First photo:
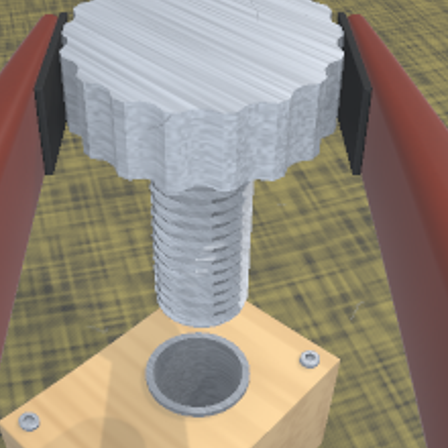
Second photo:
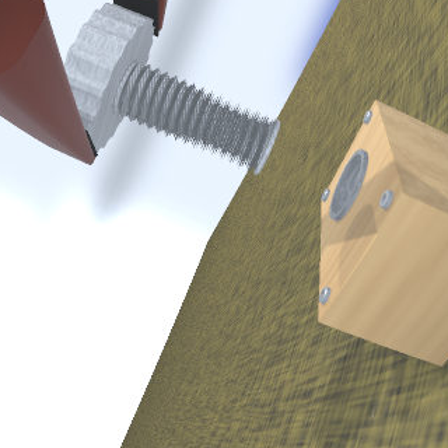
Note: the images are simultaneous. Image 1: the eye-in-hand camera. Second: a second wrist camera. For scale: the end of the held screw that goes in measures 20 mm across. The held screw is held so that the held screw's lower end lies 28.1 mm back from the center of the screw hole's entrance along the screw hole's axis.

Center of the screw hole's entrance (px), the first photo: (197, 371)
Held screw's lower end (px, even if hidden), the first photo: (201, 295)
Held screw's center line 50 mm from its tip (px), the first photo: (201, 110)
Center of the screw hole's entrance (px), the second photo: (346, 183)
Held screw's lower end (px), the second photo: (269, 148)
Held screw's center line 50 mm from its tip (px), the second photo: (128, 88)
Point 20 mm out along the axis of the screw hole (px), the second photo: (291, 159)
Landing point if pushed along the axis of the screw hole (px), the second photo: (346, 181)
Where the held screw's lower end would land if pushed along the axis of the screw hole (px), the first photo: (201, 369)

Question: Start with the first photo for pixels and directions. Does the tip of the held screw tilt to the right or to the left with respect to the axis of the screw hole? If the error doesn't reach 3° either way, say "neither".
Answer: neither
